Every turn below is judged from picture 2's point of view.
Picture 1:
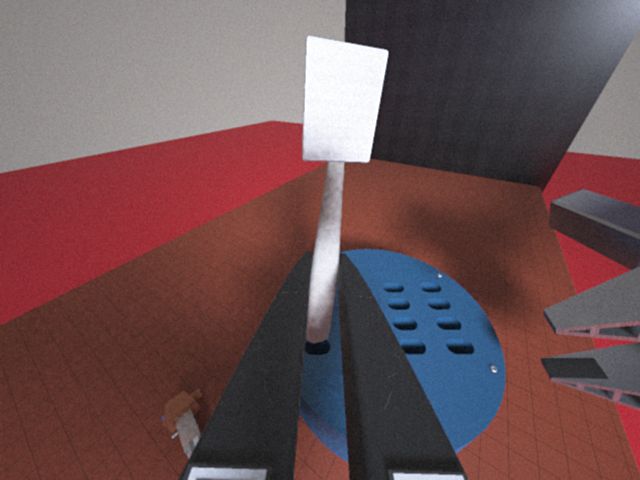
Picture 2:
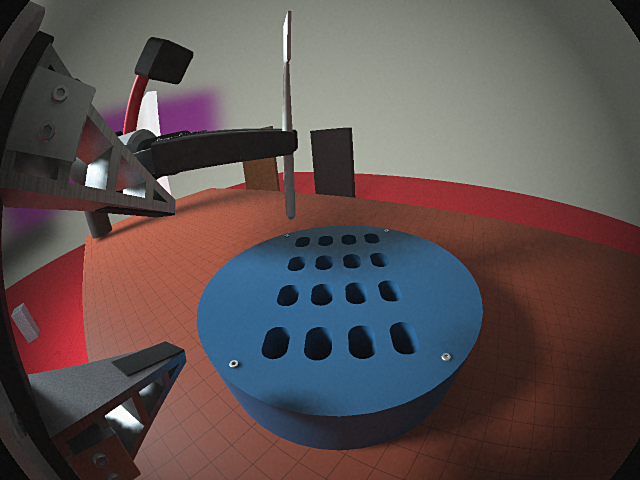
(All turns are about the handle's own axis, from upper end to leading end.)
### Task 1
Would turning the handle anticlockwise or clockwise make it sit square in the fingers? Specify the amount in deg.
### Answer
16° clockwise
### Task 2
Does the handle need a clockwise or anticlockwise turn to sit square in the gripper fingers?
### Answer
Clockwise
